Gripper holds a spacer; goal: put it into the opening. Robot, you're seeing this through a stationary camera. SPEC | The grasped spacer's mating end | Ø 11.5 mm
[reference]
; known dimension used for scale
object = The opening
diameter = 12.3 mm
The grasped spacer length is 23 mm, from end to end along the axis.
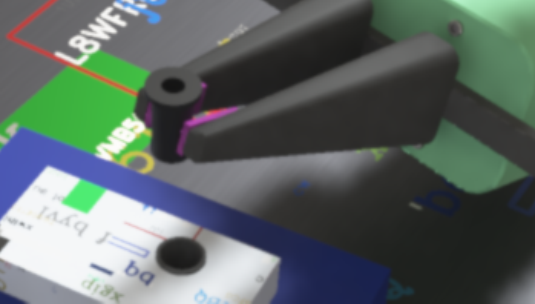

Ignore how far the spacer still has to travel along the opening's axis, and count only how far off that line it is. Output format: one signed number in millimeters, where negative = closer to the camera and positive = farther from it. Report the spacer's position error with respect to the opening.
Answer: -3.6
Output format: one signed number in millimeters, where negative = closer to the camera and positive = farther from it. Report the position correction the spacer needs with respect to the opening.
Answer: 3.6
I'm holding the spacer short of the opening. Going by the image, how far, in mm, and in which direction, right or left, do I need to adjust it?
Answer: 4.1 mm, right
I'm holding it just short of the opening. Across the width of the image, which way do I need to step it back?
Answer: To the right.
